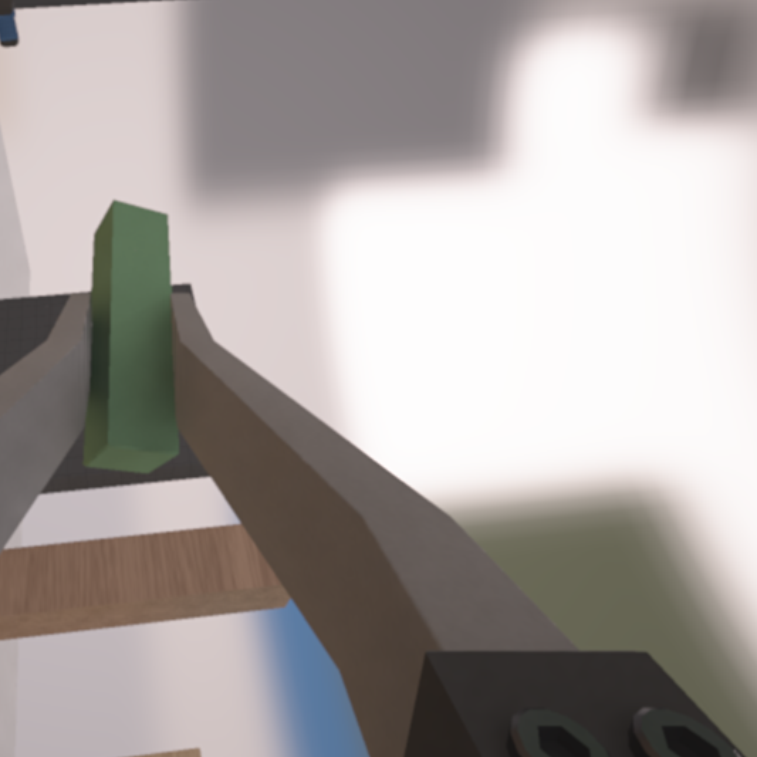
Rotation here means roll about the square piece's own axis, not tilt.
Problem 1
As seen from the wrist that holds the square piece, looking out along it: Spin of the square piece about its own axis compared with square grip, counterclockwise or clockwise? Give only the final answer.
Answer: clockwise
